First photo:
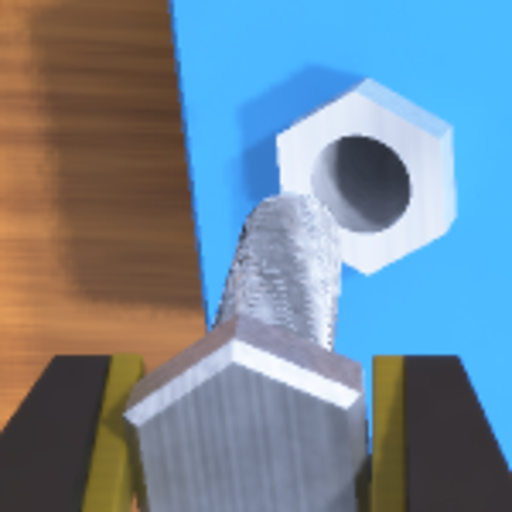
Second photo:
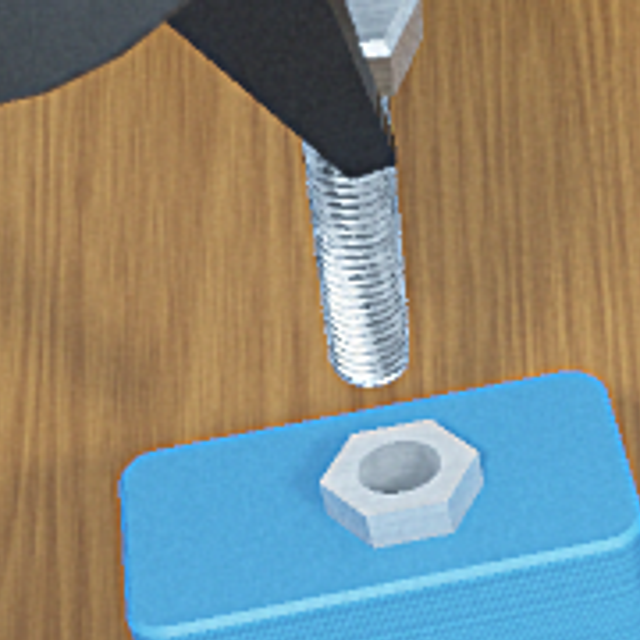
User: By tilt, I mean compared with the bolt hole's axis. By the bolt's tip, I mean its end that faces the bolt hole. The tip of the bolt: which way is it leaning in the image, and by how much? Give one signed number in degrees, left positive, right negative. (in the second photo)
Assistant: 4°
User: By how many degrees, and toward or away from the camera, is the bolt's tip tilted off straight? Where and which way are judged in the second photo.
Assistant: 16 degrees, away from the camera.
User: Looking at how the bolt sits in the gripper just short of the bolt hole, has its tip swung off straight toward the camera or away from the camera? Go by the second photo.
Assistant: Its tip has swung 16° away from the camera.
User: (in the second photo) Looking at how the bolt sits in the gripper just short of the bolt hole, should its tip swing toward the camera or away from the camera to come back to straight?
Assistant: Its tip should swing 16° toward the camera.
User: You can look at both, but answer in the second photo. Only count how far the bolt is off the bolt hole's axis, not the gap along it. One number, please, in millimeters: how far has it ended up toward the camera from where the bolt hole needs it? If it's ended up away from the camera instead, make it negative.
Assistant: -3 mm
